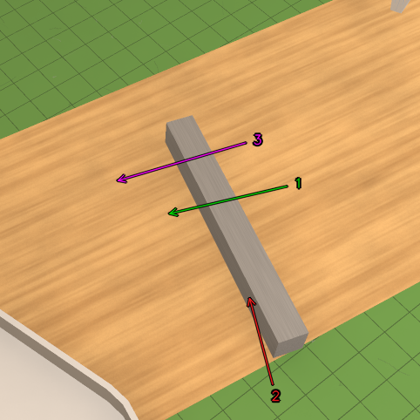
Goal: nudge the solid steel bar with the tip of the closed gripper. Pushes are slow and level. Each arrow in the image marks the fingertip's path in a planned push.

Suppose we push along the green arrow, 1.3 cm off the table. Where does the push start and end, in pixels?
From [286, 186] to [169, 213]

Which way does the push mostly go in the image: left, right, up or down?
left

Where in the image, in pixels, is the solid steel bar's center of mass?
[229, 227]

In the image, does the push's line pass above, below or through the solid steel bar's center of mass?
Above it

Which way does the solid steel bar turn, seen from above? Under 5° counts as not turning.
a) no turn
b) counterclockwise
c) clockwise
b
